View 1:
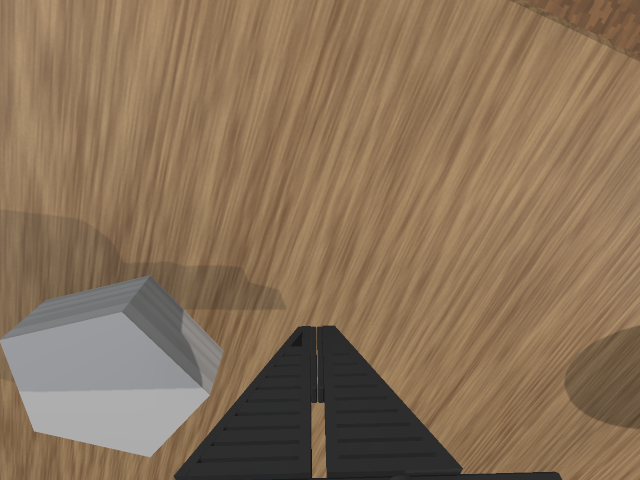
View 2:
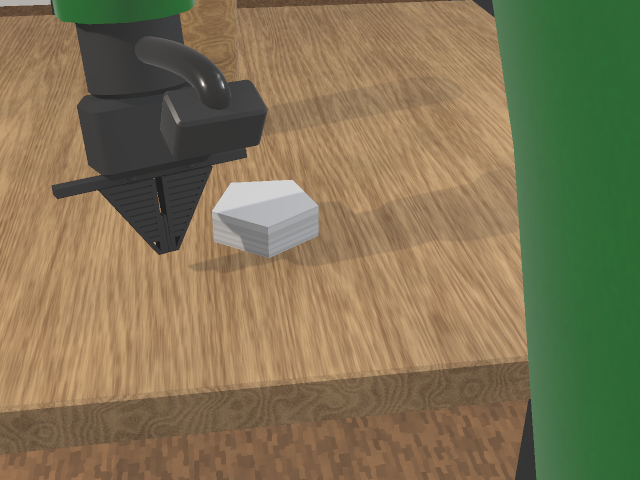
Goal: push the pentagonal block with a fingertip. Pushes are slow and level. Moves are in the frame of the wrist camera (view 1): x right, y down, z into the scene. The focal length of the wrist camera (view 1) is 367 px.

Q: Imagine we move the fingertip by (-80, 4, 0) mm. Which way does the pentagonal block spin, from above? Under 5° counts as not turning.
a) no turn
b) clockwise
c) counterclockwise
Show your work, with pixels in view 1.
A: The push goes from (316, 333) to (83, 345).
In view 1, it goes mostly left.
The center of mass is at (120, 368). Projected to the push's height, it's at (116, 373).
The push's line passes above the center of mass.
Pushing left, above the center of mass, turns it counterclockwise.
Answer: c
